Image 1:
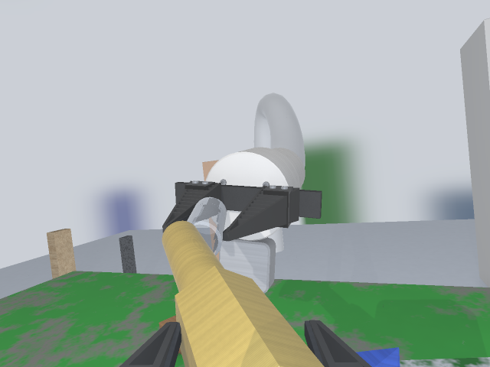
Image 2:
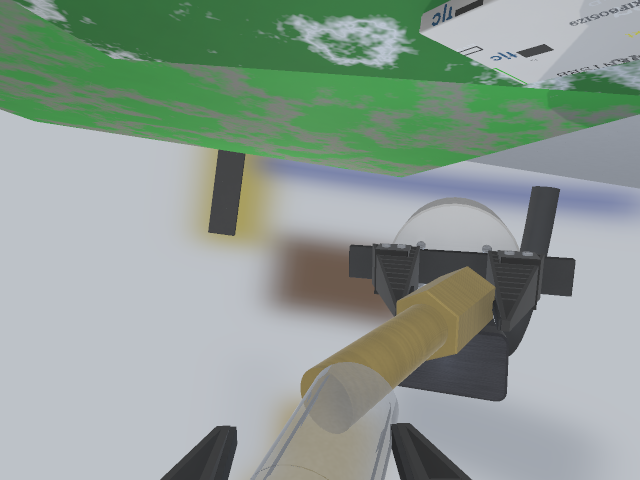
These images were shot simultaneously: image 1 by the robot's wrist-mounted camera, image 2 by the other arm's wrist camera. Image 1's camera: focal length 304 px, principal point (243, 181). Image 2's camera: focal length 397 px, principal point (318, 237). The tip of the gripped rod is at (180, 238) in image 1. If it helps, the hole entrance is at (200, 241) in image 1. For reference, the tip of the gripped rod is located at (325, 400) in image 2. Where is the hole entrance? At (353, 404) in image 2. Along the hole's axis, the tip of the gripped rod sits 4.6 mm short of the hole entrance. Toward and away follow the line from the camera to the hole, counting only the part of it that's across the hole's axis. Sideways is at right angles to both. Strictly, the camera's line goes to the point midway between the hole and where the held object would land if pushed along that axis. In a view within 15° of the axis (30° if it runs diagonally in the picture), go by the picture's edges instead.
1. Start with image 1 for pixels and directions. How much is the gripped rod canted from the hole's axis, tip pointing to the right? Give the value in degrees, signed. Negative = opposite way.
-20

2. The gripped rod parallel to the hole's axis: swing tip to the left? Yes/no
No
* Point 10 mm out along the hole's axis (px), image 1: (197, 250)
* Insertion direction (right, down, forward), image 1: [-0.01, -0.19, 0.98]
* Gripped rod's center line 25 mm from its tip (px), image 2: (379, 360)
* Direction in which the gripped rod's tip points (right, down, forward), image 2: [-0.65, 0.16, -0.74]
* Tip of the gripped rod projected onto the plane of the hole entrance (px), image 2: (319, 411)
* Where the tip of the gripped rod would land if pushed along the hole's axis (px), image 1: (182, 234)
